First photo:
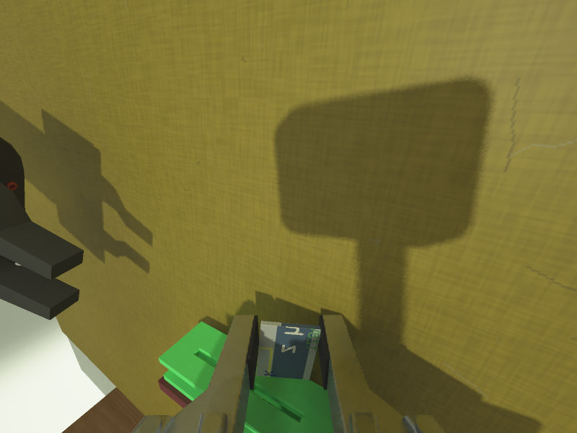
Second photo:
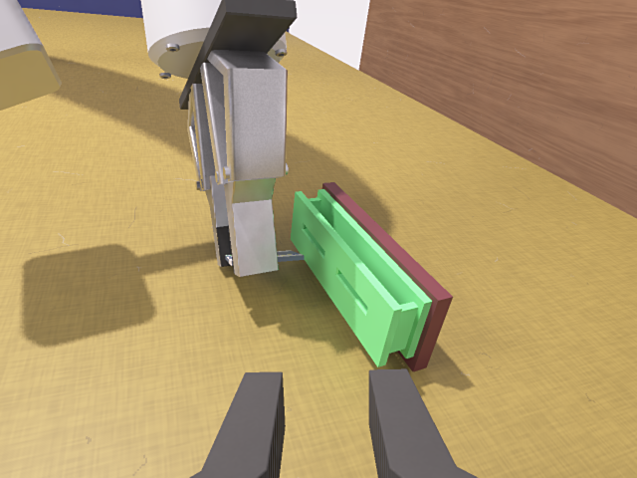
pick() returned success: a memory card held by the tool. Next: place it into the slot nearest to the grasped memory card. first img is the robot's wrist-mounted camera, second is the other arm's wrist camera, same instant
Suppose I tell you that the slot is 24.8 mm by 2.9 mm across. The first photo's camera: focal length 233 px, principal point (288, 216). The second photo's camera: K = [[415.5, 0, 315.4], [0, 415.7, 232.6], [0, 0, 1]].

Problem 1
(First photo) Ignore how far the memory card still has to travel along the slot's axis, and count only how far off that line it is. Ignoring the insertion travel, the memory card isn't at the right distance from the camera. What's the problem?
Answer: It's too far from the camera.

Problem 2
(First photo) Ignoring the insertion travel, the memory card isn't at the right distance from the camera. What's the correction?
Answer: Bring it closer to the camera.

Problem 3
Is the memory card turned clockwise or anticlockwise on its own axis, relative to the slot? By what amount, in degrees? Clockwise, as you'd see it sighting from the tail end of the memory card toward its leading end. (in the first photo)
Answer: 29° anticlockwise

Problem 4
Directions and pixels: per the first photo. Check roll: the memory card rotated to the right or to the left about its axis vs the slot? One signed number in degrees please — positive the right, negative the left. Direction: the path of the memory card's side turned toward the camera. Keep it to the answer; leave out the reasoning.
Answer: +29

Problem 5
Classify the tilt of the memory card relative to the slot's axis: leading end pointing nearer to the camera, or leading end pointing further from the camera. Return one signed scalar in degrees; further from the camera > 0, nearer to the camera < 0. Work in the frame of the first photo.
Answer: +4

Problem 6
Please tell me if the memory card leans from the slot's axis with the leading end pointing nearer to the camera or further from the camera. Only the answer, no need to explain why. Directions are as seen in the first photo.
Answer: further

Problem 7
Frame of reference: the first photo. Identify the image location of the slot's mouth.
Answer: (275, 401)

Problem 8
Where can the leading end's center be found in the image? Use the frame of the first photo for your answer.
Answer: (282, 375)

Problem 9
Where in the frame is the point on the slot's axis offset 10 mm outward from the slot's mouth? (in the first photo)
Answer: (275, 385)

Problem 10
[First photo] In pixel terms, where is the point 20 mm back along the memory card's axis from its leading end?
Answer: (287, 345)

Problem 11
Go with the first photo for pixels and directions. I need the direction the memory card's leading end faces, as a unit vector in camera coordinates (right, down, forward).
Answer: [-0.11, 0.90, 0.41]

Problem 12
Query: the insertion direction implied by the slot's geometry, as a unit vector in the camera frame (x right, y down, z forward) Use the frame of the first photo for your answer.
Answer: [0.00, 0.93, 0.36]

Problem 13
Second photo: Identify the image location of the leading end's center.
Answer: (297, 254)

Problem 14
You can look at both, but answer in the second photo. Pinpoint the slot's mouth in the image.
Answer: (312, 240)

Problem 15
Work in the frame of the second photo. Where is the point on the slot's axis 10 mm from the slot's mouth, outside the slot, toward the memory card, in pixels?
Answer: (293, 242)

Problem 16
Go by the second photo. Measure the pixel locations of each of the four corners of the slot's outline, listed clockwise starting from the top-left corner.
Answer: (302, 224), (324, 252), (323, 257), (302, 229)

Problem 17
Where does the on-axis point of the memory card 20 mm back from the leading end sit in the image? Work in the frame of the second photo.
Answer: (254, 258)

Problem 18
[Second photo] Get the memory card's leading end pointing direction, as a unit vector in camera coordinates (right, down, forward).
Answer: [0.95, -0.06, 0.30]

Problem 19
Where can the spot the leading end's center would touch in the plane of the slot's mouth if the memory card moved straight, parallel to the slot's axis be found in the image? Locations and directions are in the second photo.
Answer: (311, 252)

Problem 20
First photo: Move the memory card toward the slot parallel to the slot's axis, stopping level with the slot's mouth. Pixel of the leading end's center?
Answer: (283, 386)

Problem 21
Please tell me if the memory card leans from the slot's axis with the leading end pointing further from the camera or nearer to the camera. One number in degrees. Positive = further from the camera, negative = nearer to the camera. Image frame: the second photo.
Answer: -6

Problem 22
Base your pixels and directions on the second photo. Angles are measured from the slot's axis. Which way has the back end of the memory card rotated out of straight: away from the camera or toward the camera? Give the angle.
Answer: Away from the camera, 6°

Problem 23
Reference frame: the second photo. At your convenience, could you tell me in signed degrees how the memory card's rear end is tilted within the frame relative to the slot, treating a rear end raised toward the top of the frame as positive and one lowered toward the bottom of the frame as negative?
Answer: +4°
